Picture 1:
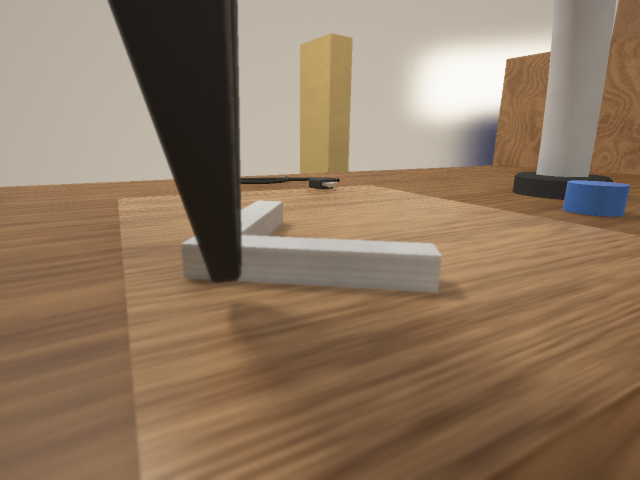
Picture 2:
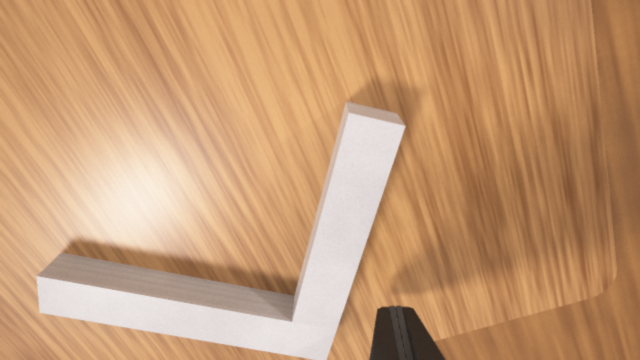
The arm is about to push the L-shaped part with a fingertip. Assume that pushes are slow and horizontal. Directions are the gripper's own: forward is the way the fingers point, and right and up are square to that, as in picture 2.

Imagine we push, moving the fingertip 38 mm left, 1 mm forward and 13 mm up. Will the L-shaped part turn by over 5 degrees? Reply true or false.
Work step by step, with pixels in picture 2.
The push goes from [394, 312] to [292, 286].
In picture 2, it goes mostly left.
The center of mass is at [253, 274]. Projected to the push's height, it's at [252, 278].
The push's line passes through the center of mass.
Pushing left, through the center of mass, slides it with almost no turn.
Answer: false
